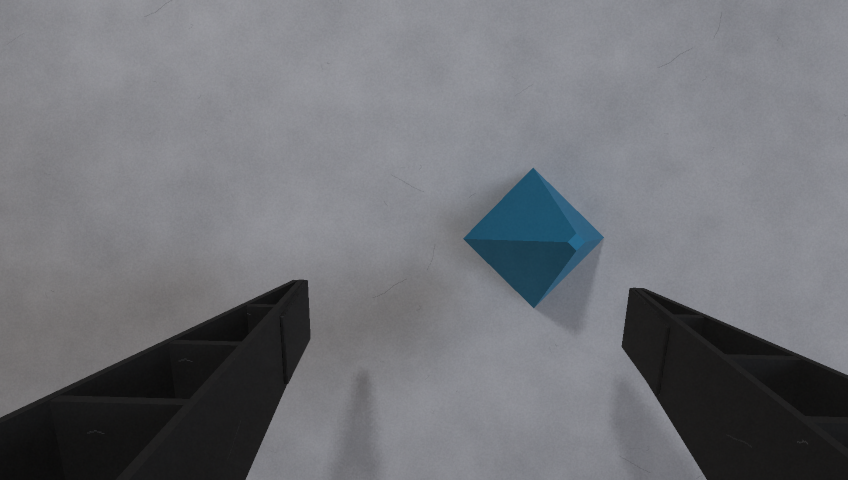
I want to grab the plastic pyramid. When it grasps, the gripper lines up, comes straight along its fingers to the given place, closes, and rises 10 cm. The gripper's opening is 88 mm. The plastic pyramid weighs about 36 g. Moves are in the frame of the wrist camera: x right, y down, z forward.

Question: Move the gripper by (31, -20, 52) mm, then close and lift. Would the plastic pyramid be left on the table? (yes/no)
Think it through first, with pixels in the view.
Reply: Open fingertips: (422, 238) and (655, 243)
Their height above the table: 19 mm
Way in: clear.
The fingers overlap it by 43 mm from their tips.
Width at the pads: 42 mm
Once gripped, the pads press on it about 25° from head-on.
Weight: about 36 g
Center of mass: (542, 238)
The pads can hold that.
Answer: no
